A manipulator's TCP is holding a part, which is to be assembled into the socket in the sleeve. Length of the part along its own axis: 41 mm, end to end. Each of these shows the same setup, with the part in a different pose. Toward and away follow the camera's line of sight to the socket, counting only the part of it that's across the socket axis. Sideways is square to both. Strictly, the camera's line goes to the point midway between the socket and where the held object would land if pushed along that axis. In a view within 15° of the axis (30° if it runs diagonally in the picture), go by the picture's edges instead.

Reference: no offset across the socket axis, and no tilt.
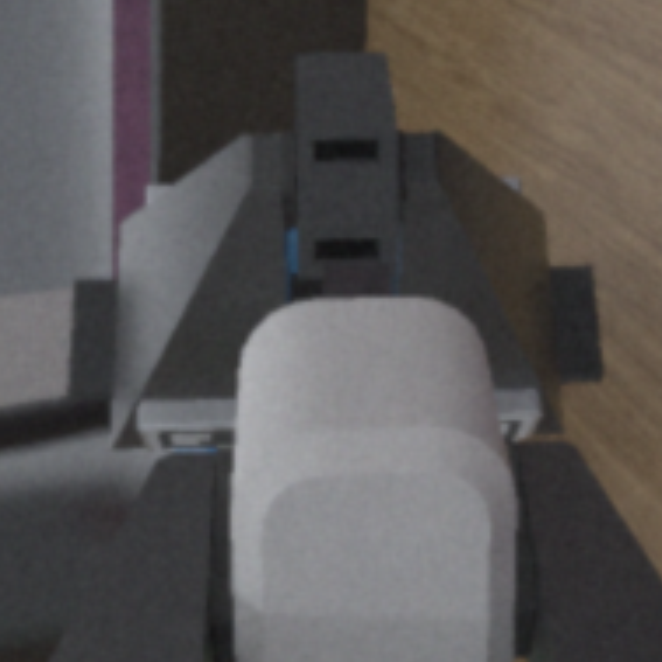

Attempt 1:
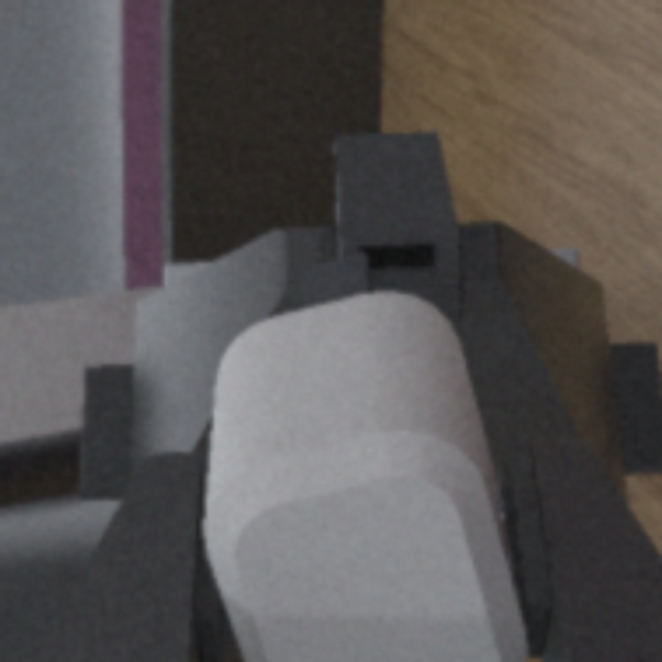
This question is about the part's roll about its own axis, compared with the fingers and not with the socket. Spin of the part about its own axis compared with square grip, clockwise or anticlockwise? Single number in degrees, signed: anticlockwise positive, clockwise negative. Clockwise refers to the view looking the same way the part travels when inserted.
14

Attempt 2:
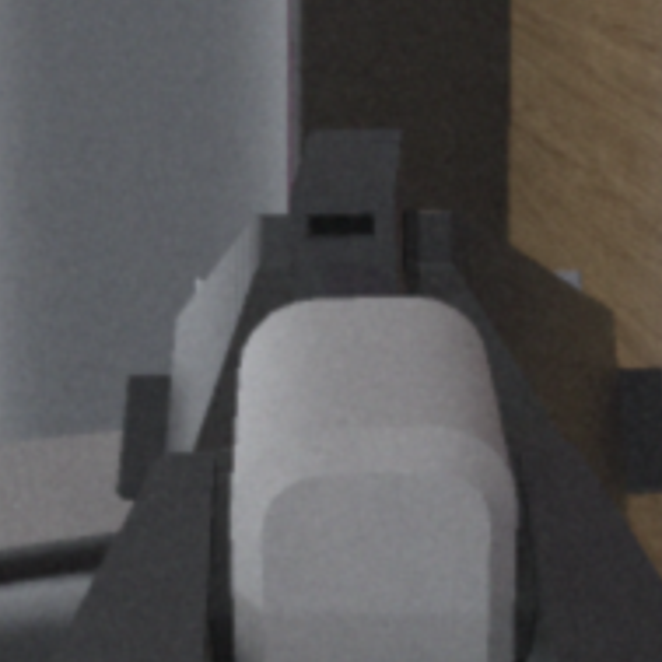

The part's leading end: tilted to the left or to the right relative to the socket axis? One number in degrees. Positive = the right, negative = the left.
-7

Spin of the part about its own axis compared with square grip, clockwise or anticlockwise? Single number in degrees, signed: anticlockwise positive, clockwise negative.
0

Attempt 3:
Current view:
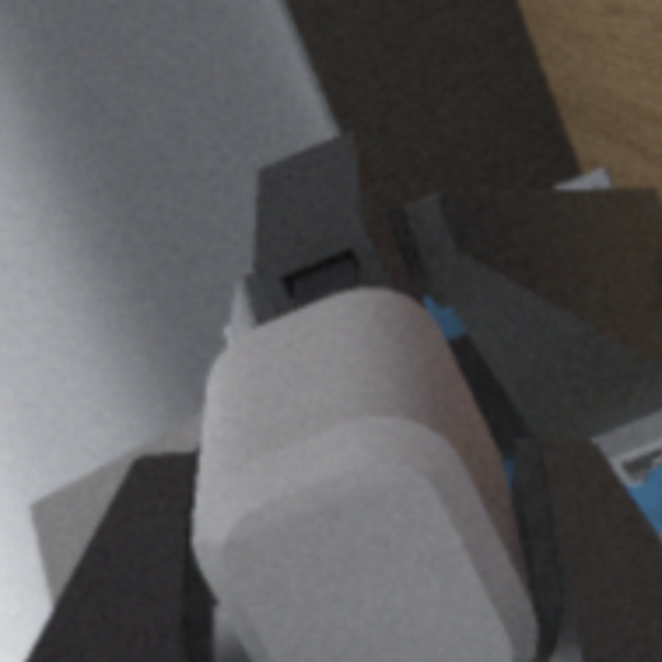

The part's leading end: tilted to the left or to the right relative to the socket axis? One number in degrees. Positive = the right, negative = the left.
0

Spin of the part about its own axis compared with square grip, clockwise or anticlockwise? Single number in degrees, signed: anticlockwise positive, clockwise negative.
23

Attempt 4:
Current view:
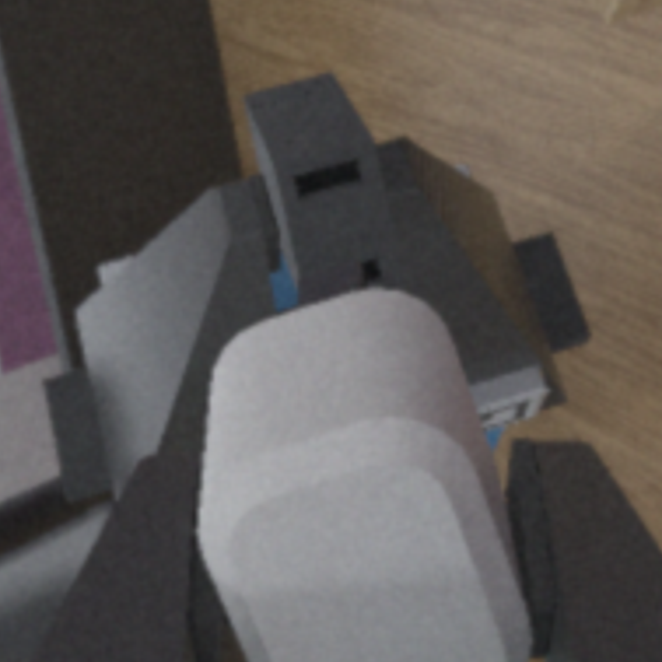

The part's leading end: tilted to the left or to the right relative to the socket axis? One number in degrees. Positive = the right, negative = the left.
10

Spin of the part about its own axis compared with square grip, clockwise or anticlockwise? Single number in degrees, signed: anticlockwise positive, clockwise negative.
18

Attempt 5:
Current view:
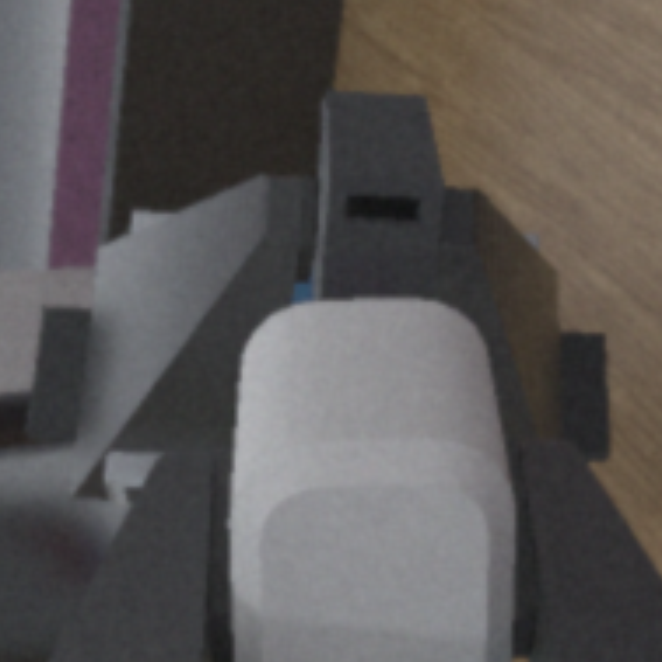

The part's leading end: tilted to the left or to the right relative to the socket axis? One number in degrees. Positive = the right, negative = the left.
1

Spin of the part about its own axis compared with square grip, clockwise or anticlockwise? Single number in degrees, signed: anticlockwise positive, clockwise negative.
0

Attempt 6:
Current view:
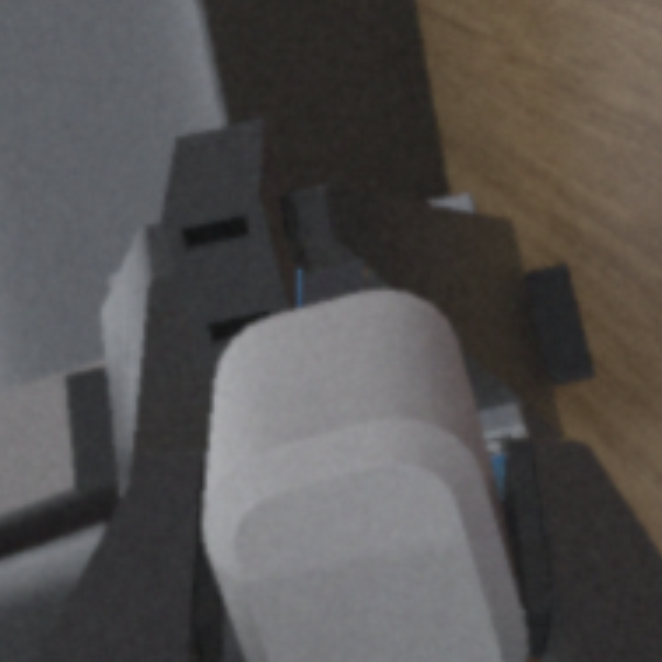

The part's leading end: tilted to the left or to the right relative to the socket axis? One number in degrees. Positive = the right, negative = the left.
0

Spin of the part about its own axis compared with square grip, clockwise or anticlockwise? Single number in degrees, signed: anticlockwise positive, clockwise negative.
15

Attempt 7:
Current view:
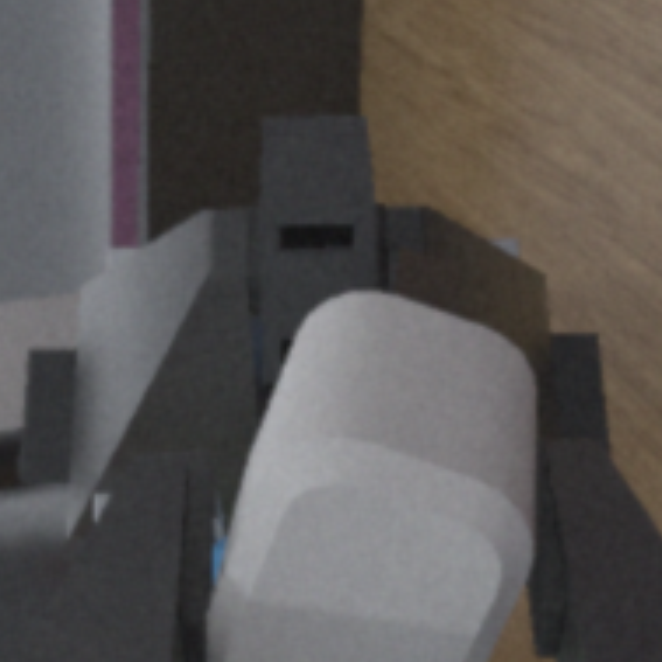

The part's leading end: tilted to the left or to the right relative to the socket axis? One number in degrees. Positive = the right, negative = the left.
9

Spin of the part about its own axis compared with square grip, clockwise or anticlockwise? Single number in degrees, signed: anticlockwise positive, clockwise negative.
-19
